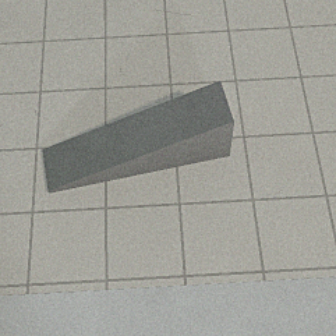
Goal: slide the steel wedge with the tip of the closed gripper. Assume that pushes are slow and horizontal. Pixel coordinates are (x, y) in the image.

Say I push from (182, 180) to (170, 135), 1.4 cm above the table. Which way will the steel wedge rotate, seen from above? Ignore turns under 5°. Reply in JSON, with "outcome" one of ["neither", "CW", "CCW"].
{"outcome": "CCW"}
